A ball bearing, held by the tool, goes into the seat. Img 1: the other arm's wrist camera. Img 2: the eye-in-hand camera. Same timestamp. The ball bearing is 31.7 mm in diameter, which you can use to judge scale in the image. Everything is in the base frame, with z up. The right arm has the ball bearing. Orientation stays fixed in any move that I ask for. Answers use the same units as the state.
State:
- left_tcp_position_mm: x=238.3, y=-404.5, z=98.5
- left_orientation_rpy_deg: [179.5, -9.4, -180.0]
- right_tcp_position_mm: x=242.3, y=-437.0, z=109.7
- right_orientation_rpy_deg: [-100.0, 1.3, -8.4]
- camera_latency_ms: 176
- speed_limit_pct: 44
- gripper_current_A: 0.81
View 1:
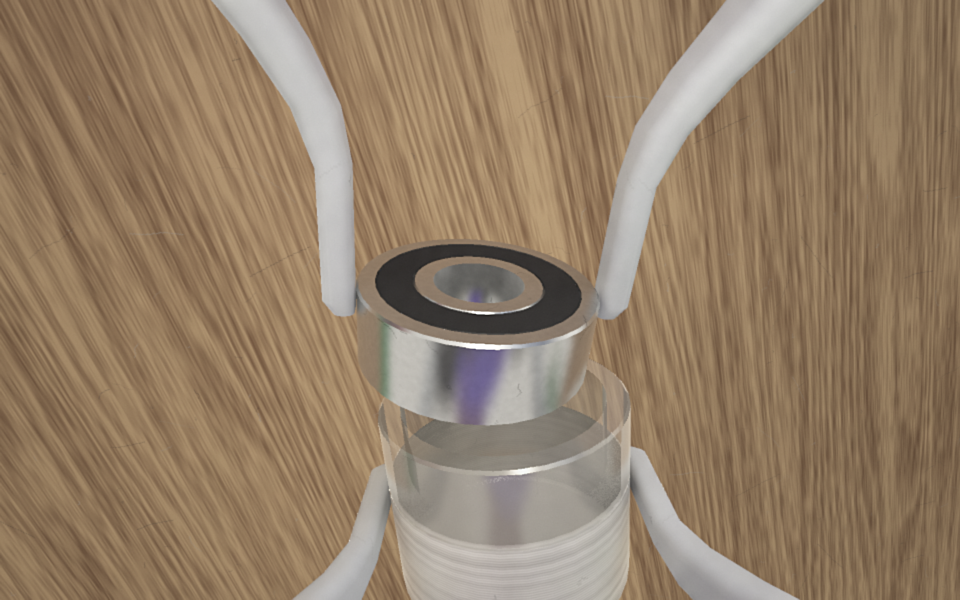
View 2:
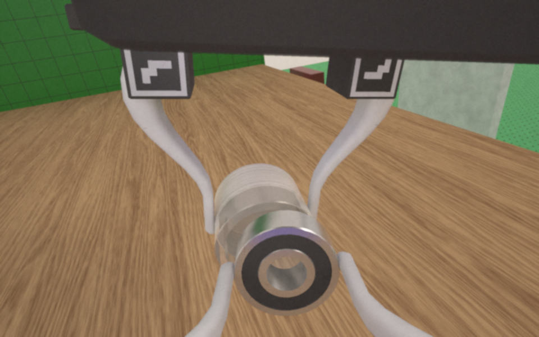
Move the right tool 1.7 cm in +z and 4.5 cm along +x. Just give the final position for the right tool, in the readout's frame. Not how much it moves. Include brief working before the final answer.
Now at x=242.3, y=-437.0, z=109.7
Move by x=45.0, y=0.0, z=17.0
x: 242.3 + 45.0 = 287.3
y: -437.0 + 0.0 = -437.0
z: 109.7 + 17.0 = 126.7
Answer: x=287.3, y=-437.0, z=126.7
